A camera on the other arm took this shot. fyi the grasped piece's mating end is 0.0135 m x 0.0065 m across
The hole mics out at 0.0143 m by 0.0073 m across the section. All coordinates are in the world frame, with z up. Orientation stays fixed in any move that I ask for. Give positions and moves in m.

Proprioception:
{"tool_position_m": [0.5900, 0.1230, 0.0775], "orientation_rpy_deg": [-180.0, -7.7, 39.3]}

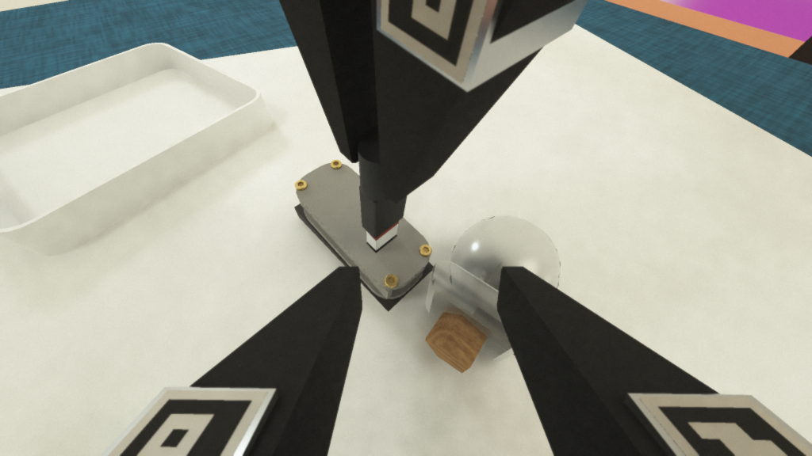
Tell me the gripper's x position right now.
0.5900
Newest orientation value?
[-180.0, -7.7, 39.3]
